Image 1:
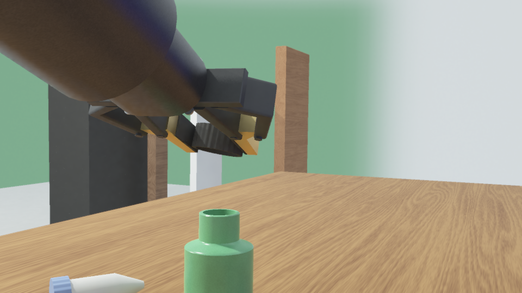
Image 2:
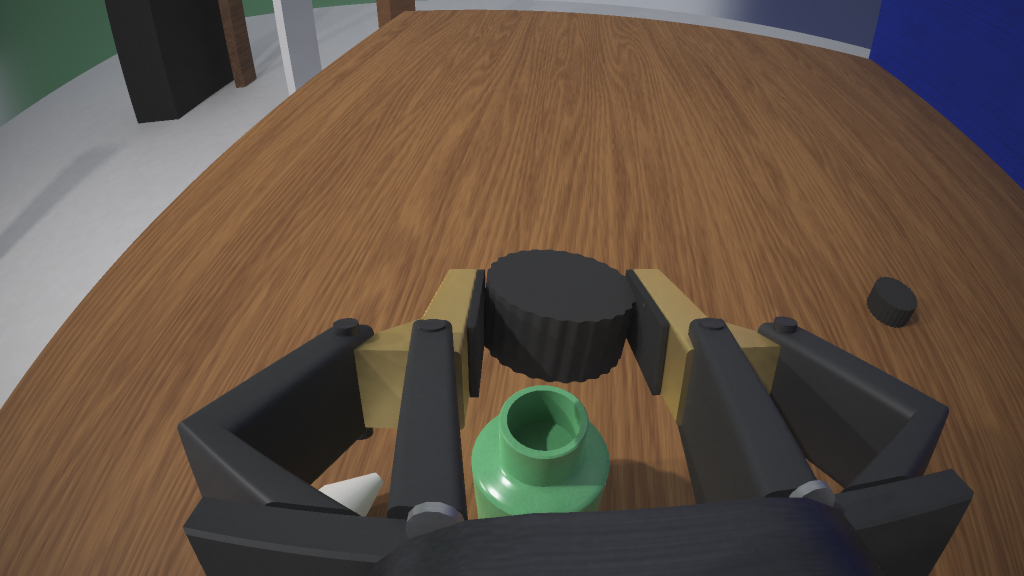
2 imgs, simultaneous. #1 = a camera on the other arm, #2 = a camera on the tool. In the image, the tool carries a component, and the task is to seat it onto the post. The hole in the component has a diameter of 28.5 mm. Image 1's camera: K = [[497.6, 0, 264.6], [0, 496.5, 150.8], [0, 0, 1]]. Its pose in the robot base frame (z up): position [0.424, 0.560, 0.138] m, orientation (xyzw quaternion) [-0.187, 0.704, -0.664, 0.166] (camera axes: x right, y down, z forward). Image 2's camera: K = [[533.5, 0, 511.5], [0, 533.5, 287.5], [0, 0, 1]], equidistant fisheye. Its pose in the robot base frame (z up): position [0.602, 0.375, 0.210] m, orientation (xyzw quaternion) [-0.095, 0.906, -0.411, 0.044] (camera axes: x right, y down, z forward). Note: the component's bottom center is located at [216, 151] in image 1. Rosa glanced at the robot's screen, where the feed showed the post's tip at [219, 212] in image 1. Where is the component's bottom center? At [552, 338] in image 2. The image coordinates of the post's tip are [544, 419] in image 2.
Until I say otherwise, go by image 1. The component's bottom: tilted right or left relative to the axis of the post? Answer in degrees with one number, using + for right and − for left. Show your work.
Bottom at [216, 151]
10 mm back along its center line: [219, 137]
If it were straight, that would be at [217, 136]
The difference has a component of 2.8 px right
At about 1.51 px/mm, that's 2.8 / 1.51 = 1.9 mm
Its tail end leans asin(1.9 / 10) = 11° that way, so its bottom points left
Answer: -11
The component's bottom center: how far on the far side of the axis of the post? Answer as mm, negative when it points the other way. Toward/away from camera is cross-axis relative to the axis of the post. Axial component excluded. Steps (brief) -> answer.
Image 1: bottom at [216, 151], post at [219, 212]
Image 2: bottom at [552, 338], post at [544, 419]
Let g be the gap along the axis, d the offset away from image 1's camera, and s the offset to the right in image 1
s ≈ -2.1 mm
In image 1 it looks 40.1 mm out along the axis: 0.98 g + 0.18 d = 40.1
In image 2 it looks 19.5 mm out along the axis: 0.57 g + 0.72 d + 0.39 s = 19.5
Solving: g = 41.8 mm, d = -4.9 mm
Answer: -4.9
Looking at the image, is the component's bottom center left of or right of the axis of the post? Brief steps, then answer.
Bottom at [216, 151], post at [219, 212]
Gap along the axis ≈ 41.7 mm
Pushed straight on, it lands at [216, 213]
Its miss has a component of 3.1 px left
Scale that way ≈ 1.49 px/mm
Offset = 3.1 / 1.49 = 2.1 mm
Answer: left
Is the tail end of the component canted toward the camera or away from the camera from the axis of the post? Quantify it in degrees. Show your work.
If it were straight, the component would be seen about 86° from end-on
It's seen about 95° from end-on
Its tail end leans 95 - 86 = 9° away from the camera, so its bottom points toward the camera
Answer: 9° away
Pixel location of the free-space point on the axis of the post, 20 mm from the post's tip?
[219, 183]
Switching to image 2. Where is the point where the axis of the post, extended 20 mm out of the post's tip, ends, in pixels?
[547, 378]
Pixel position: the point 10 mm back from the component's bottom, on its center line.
[558, 302]
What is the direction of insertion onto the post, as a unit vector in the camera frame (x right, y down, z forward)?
[0.00, 0.75, 0.66]
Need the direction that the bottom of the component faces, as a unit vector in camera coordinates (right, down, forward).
[-0.11, 0.87, 0.47]
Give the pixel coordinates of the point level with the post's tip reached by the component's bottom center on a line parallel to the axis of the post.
[544, 433]
